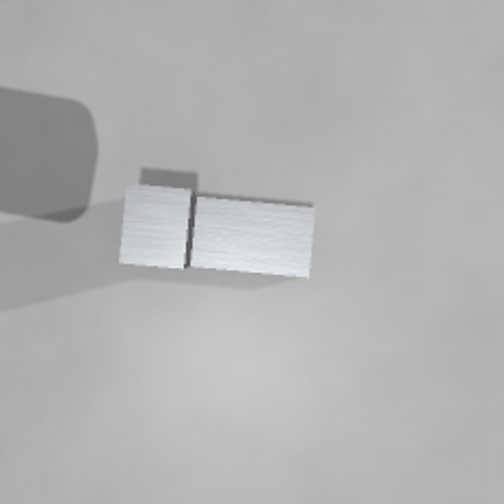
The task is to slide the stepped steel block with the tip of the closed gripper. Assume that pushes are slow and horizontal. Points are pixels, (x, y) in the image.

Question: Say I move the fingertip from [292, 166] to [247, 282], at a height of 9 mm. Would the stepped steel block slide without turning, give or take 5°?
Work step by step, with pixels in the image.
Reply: In the image, it goes mostly down.
The center of mass is at [195, 231].
The push's line passes right of the center of mass.
Pushing down, right of the center of mass, turns it clockwise.
Answer: No.
